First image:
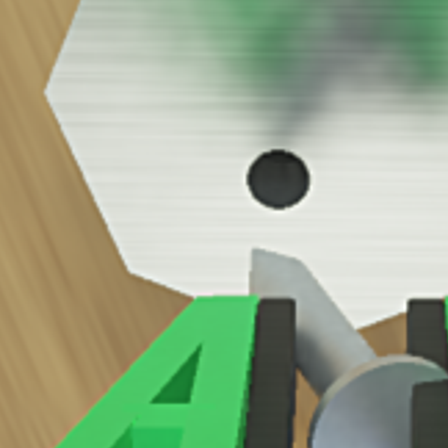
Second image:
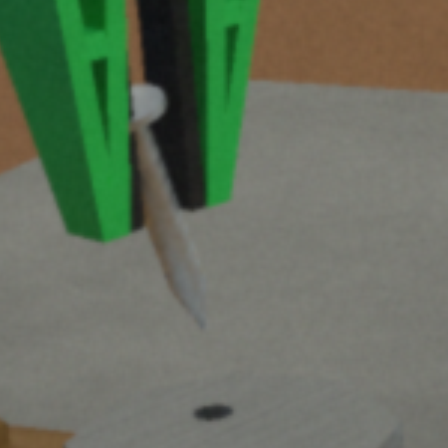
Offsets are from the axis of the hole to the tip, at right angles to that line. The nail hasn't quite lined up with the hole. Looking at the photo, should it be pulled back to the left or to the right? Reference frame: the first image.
It should be pulled back to the right.
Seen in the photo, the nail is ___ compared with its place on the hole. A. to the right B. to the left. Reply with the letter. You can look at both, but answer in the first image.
B
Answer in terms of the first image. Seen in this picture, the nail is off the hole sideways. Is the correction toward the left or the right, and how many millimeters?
Toward the right, 1 mm
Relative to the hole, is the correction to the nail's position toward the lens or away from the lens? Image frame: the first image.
Toward the lens
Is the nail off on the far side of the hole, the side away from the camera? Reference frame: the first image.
Yes
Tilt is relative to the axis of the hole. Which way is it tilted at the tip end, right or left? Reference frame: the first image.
left
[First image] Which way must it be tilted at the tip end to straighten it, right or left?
right
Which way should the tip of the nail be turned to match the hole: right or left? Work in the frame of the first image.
Right
